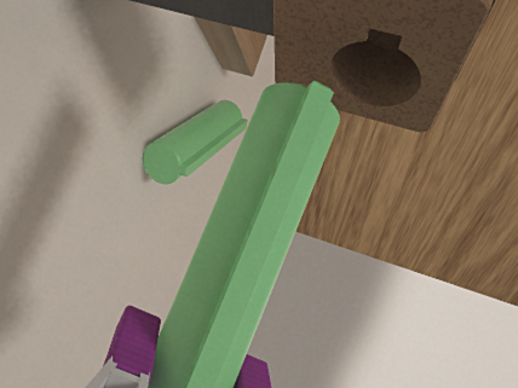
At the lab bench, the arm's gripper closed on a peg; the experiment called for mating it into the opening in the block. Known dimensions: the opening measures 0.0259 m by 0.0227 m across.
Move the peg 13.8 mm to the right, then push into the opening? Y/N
No. Tilt the peg's tail end 5 deg nearer to the camera, pivoting on its tip. Roll it 24 deg anticlockwise, as seen from its tail end. Then make that move, and guide it straight in.

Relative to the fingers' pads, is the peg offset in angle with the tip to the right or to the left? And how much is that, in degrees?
0 deg
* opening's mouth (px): x=374, y=76
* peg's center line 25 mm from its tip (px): x=263, y=197
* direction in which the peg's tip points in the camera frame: [0.38, -0.92, 0.11]
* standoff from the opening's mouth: 14.5 mm
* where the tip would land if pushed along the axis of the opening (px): x=321, y=58
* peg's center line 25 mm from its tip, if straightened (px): x=263, y=193
